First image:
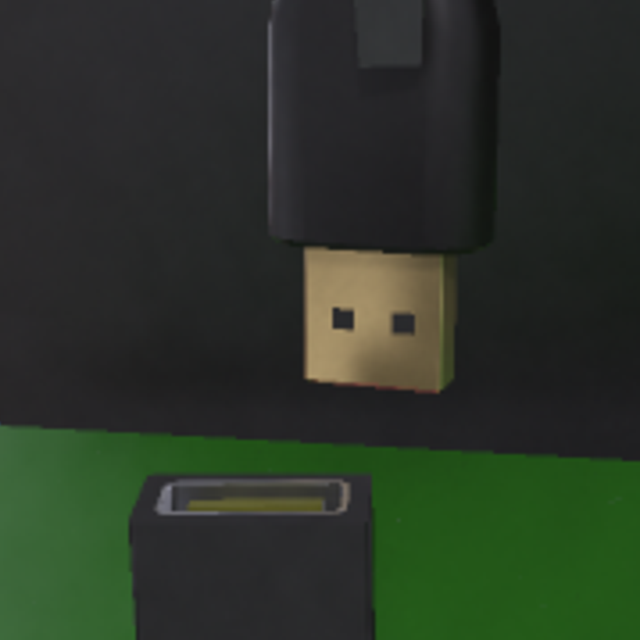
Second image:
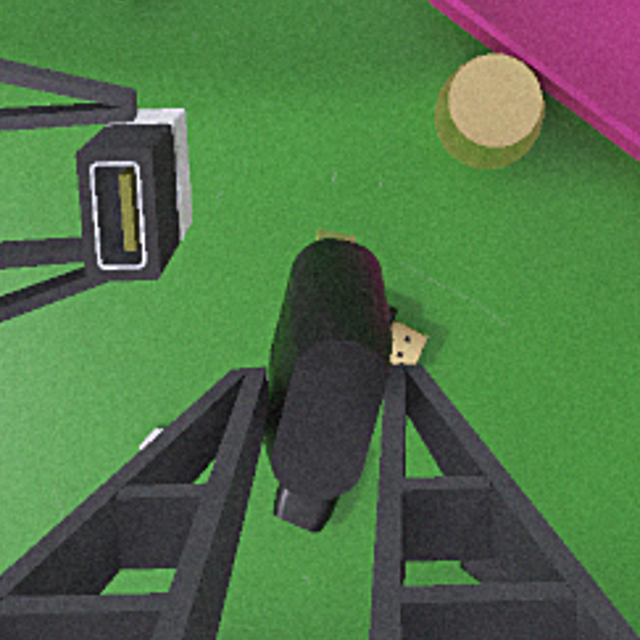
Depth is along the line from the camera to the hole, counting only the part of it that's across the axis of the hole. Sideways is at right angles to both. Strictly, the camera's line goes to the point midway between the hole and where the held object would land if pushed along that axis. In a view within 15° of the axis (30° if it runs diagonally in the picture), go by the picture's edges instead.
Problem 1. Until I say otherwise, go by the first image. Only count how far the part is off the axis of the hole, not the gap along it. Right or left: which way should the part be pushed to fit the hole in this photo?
It should be pushed to the left.
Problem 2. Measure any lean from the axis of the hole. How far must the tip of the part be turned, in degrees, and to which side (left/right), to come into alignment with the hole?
2 degrees, right
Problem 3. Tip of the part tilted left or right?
Left
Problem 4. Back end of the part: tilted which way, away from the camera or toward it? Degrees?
Away from the camera, 4°
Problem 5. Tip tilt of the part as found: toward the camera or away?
As found, the tip is tilted 4° toward the camera.
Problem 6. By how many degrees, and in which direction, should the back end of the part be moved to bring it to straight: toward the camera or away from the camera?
4°, toward the camera
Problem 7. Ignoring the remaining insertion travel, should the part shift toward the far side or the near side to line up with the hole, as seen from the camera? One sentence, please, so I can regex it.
It should shift toward the near side.
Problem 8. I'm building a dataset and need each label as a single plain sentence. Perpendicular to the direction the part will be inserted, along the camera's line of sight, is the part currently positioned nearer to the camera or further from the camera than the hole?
It is positioned further from the camera.
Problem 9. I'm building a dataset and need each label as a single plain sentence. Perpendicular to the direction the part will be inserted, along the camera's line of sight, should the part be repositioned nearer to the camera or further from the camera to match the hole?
It should be repositioned nearer to the camera.
